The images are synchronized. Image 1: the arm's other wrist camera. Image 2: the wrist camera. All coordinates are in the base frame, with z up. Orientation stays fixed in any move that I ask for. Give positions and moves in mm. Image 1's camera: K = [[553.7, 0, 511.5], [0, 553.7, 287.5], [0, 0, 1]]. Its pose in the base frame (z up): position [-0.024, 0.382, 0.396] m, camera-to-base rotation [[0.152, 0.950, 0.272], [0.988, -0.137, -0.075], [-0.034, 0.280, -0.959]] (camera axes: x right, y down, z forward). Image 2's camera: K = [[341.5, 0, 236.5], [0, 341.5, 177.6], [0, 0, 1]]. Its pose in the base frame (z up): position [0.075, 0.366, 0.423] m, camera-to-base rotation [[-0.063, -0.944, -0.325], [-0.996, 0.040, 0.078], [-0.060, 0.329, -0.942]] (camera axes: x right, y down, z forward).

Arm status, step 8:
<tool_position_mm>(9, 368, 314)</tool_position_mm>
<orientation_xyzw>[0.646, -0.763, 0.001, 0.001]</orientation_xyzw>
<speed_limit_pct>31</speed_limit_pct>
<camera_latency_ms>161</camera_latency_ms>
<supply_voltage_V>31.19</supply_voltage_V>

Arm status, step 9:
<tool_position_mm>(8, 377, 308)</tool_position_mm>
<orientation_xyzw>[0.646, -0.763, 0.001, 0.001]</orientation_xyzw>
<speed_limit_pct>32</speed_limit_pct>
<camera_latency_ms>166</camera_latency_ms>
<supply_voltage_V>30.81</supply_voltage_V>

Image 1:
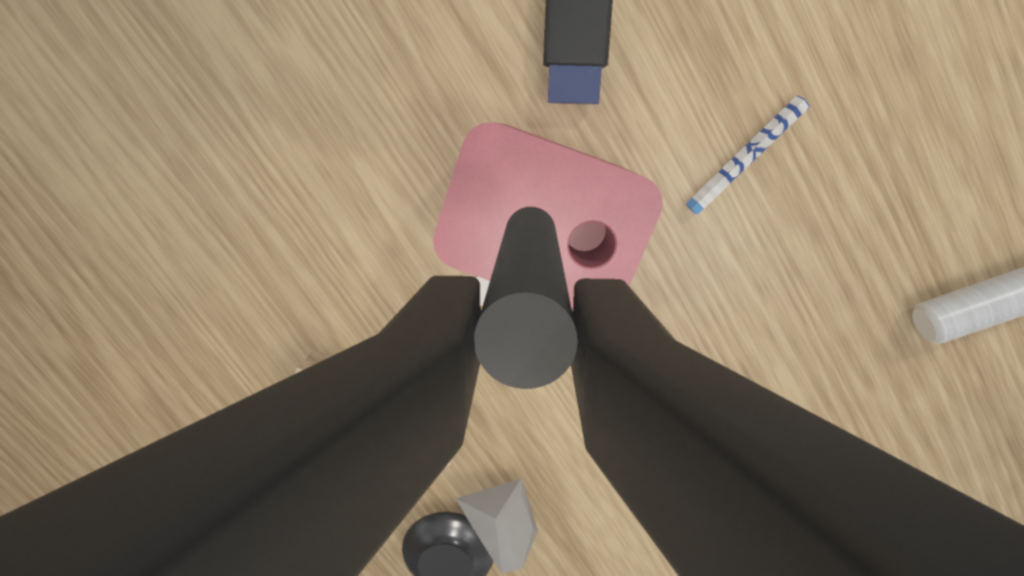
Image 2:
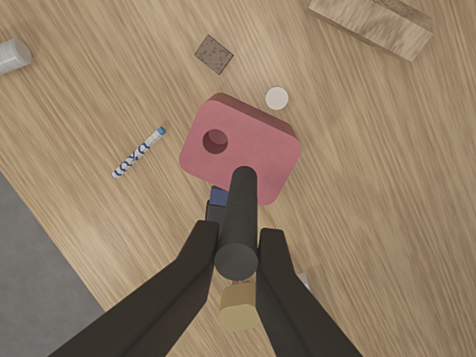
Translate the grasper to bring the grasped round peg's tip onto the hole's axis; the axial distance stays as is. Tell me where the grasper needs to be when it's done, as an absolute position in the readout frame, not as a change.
(23, 398, 308)
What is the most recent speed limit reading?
32%
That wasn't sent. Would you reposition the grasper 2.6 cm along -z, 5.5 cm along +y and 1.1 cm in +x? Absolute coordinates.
(19, 432, 282)
